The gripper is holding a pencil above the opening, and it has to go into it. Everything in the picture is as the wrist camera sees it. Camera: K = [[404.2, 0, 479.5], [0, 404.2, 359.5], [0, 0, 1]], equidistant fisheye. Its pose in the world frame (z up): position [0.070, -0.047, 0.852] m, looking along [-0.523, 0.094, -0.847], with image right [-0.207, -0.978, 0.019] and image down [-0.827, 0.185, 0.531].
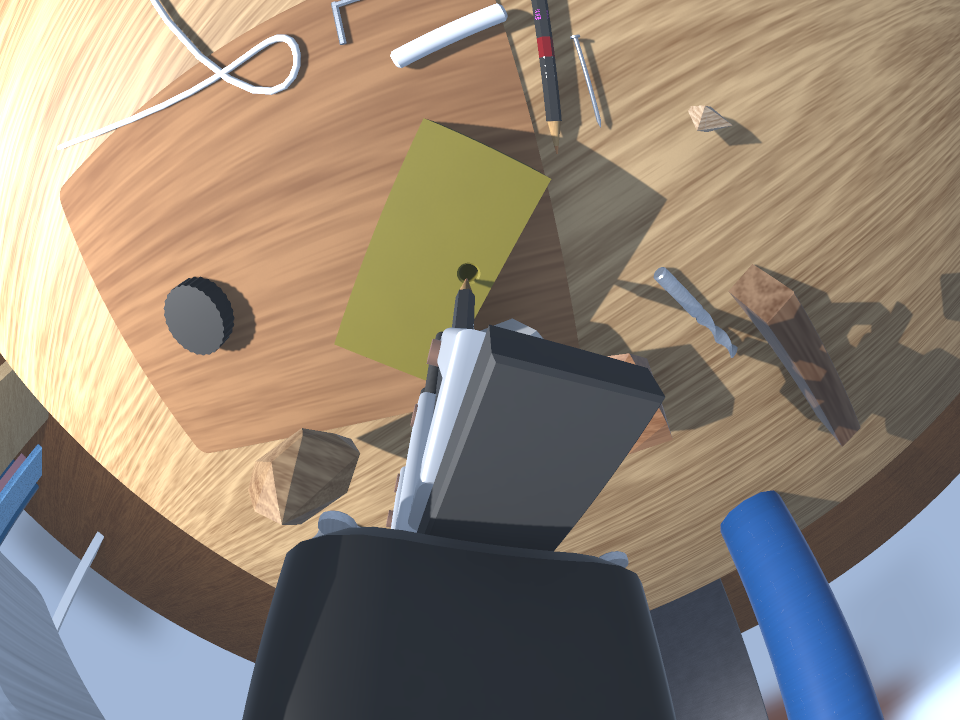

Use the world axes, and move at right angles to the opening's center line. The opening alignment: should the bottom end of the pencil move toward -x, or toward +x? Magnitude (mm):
2 mm +x
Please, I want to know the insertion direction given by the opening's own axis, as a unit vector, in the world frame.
[0.00, 0.00, -1.00]
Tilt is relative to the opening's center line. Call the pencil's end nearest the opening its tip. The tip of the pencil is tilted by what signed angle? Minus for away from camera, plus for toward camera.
+4°
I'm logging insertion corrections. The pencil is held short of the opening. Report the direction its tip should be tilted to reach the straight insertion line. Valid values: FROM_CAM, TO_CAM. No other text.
FROM_CAM
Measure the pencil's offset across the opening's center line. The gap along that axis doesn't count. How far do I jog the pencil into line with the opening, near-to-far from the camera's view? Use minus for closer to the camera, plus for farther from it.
-2 mm
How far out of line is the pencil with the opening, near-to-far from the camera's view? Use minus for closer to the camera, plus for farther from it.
+2 mm
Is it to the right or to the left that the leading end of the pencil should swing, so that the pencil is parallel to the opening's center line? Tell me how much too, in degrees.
1° left
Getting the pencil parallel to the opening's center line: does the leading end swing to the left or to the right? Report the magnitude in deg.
1° left
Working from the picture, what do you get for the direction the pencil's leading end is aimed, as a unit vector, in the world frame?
[0.06, -0.04, -1.00]
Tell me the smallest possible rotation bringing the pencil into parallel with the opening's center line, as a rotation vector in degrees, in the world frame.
[2, 3, 0]
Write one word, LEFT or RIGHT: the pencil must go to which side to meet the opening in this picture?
RIGHT
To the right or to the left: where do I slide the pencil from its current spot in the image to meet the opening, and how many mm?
To the right, 1 mm
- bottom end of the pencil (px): (466, 279)
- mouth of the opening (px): (468, 273)
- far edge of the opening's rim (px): (468, 282)
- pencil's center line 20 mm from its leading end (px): (464, 301)
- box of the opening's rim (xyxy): [459, 264, 478, 282]
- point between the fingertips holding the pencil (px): (460, 382)
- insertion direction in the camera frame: [-0.02, -0.53, 0.85]
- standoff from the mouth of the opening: 0 mm
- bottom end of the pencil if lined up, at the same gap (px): (468, 273)
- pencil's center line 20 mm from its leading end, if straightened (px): (466, 298)
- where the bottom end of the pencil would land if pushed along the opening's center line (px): (466, 278)
